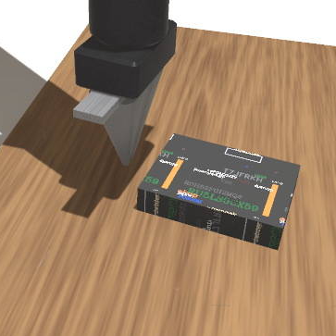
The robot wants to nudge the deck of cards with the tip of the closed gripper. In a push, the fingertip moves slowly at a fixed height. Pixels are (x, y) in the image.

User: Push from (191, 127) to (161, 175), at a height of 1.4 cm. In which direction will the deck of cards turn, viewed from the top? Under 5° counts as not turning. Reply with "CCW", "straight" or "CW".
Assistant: CCW
